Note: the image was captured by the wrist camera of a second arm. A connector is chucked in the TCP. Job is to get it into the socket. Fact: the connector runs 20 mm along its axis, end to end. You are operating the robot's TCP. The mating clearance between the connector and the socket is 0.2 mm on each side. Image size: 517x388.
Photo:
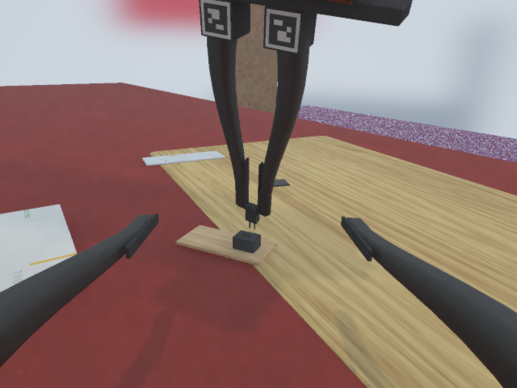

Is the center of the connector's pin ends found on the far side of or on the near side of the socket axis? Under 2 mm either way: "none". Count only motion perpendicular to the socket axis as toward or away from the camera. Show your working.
Tip at [252, 228], socket at [246, 235]
Gap along the axis ≈ 2.8 mm
Pushed straight in, it lands at [252, 232]
Its miss has a component of 3.3 px to the far side
Scale that way ≈ 0.69 px/mm
Offset = 3.3 / 0.69 = 4.8 mm
Answer: far side
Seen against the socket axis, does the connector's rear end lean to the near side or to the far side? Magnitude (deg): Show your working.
Tip at [252, 228]
20 mm back along its center line: [252, 206]
If it were straight, that would be at [252, 200]
The difference has a component of 4.1 px to the near side
At about 0.59 px/mm, that's 4.1 / 0.59 = 6.9 mm
Its rear end leans asin(6.9 / 20) = 20° that way, so its tip points to the far side
Answer: 20 deg to the near side
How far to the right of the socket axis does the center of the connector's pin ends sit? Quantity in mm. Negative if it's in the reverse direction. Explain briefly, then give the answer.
Tip at [252, 228], socket at [246, 235]
Gap along the axis ≈ 2.8 mm
Pushed straight in, it lands at [252, 232]
Its miss has a component of 5.4 px right
Scale that way ≈ 1.53 px/mm
Offset = 5.4 / 1.53 = 3.5 mm
Answer: 3.5
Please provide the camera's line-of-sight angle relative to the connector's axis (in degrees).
44
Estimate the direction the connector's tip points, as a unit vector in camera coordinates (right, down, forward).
[-0.01, 0.76, 0.65]
